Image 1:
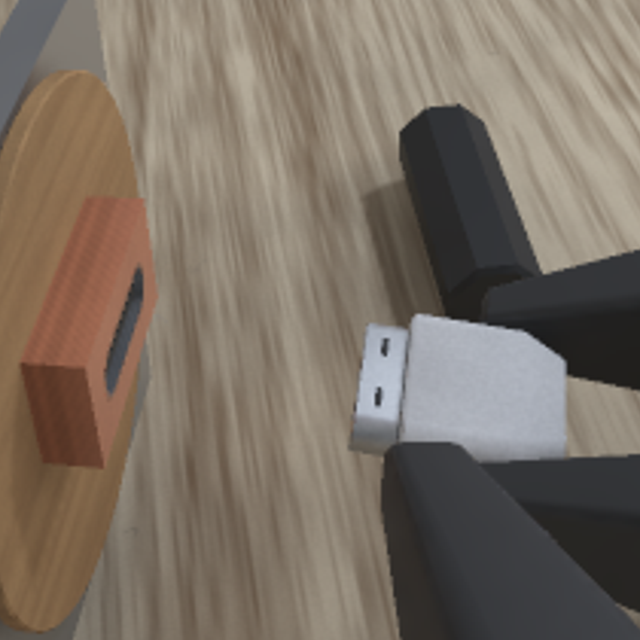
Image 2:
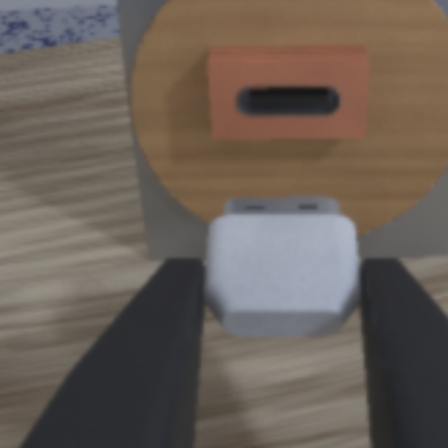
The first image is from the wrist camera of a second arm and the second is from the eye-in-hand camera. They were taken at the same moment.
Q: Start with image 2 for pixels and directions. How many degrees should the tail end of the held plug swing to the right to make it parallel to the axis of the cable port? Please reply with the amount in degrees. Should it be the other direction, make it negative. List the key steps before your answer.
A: Leading end at (281, 209)
20 mm back along its center line: (282, 284)
If it were straight, that would be at (281, 273)
The difference has a component of 0.4 px to the right
At about 5.49 px/mm, that's 0.4 / 5.49 = 0.1 mm
Its tail end leans asin(0.1 / 20) = 0° that way
Answer: 0

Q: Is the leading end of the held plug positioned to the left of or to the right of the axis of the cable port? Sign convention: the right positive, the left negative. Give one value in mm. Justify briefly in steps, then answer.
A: Leading end at (281, 209), cable port at (288, 101)
Gap along the axis ≈ 34.9 mm
Pushed straight in, it lands at (281, 124)
Its miss has a component of 6.8 px to the left
Scale that way ≈ 4.19 px/mm
Offset = 6.8 / 4.19 = 1.6 mm
Answer: -1.6

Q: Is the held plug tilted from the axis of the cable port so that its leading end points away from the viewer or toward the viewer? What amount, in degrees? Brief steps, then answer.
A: Leading end at (281, 209)
20 mm back along its center line: (282, 284)
If it were straight, that would be at (281, 273)
The difference has a component of 11.5 px away from the viewer
At about 4.13 px/mm, that's 11.5 / 4.13 = 2.8 mm
Its tail end leans asin(2.8 / 20) = 8° that way, so its leading end points toward the viewer
Answer: 8° toward

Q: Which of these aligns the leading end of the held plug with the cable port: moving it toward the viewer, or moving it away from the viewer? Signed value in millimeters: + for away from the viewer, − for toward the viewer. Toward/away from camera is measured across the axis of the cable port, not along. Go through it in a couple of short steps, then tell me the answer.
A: Image 2: leading end at (281, 209), cable port at (288, 101)
Image 1: leading end at (357, 384), cable port at (125, 329)
Let g be the gap along the axis, d the offset away from image 2's camera, and s the offset to the right in image 2
s ≈ -1.6 mm
In image 2 it looks 21.7 mm out along the axis: 0.46 g + 0.89 d + 0.01 s = 21.7
In image 1 it looks 34.6 mm out along the axis: 0.97 g + 0.17 d + 0.18 s = 34.6
Solving: g = 34.8 mm, d = 6.4 mm
Answer: -6.4
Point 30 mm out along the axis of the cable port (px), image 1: (324, 343)
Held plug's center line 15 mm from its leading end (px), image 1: (460, 402)
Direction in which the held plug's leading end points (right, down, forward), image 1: [-0.98, -0.16, 0.13]
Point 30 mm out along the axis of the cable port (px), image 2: (289, 170)
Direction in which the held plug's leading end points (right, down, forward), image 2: [0.00, -0.63, 0.78]
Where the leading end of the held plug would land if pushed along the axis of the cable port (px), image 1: (127, 366)

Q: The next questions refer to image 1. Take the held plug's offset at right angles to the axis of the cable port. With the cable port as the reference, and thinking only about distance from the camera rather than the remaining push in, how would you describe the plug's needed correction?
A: Closer to the camera
